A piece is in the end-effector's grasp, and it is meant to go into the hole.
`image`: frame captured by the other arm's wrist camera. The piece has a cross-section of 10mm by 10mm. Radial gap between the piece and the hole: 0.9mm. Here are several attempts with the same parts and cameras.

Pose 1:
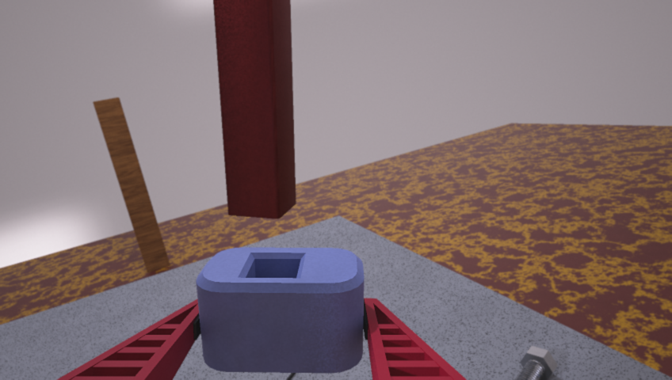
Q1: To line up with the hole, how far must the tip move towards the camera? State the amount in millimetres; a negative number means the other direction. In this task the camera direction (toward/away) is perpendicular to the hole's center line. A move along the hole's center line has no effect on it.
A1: -18
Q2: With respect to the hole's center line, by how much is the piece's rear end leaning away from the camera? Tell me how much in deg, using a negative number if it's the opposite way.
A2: 0
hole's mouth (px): x=273, y=264

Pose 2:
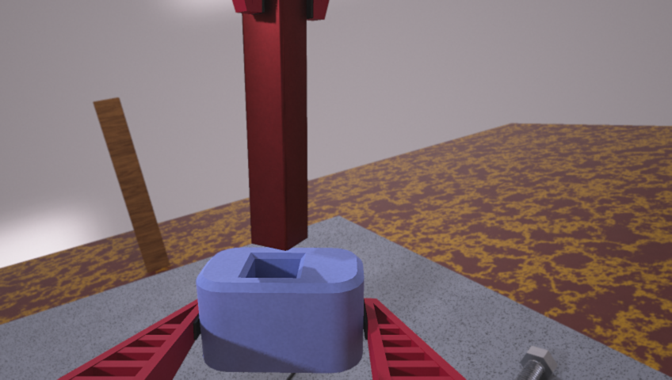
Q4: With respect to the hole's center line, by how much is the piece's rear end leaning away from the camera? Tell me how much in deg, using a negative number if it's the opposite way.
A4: 0
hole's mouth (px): x=273, y=264

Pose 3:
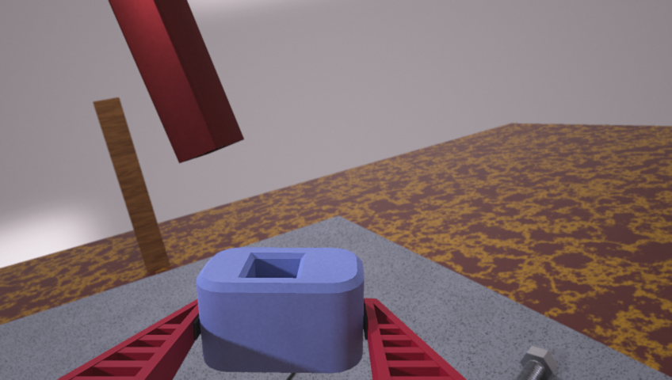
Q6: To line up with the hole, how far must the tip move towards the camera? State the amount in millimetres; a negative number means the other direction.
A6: -9
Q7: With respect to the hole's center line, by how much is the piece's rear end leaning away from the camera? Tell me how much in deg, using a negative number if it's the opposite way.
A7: 11
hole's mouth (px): x=273, y=264
